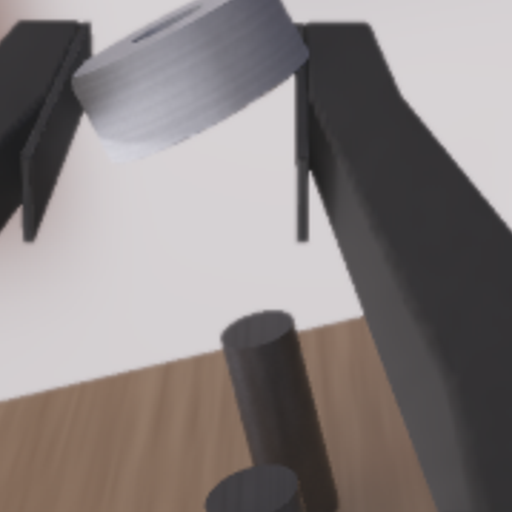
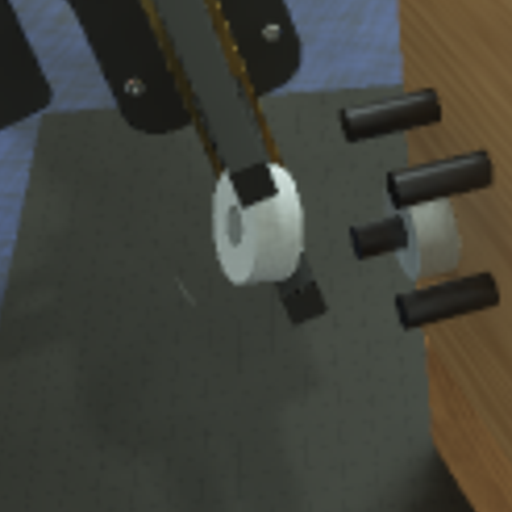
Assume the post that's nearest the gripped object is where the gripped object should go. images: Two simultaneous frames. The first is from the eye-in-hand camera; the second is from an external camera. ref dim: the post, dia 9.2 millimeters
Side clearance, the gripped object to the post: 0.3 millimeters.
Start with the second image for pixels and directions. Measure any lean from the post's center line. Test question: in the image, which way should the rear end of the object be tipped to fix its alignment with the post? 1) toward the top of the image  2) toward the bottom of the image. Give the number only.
2

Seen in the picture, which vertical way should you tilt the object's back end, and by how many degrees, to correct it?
Down, 9°

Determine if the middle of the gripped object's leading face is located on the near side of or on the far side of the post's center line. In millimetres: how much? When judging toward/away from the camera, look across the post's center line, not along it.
Far side, 0.6 mm

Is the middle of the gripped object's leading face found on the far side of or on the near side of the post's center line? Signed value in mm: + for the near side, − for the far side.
-0.6

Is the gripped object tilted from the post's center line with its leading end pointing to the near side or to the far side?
Far side

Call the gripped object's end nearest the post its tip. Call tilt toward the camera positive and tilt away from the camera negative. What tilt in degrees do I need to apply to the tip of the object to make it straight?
+12°

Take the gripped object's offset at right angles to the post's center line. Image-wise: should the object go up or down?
Up

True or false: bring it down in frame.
False
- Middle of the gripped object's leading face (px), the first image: (211, 106)
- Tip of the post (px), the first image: (257, 328)
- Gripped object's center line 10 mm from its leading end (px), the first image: (172, 32)
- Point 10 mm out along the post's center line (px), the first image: (237, 251)
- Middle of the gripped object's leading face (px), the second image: (279, 223)
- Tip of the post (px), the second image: (392, 190)
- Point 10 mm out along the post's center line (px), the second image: (353, 200)
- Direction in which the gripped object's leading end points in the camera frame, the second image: [0.86, -0.06, 0.51]
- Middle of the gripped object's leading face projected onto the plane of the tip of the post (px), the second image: (393, 195)
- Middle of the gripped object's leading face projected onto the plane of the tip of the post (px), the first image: (266, 326)

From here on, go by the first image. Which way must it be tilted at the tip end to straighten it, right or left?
left
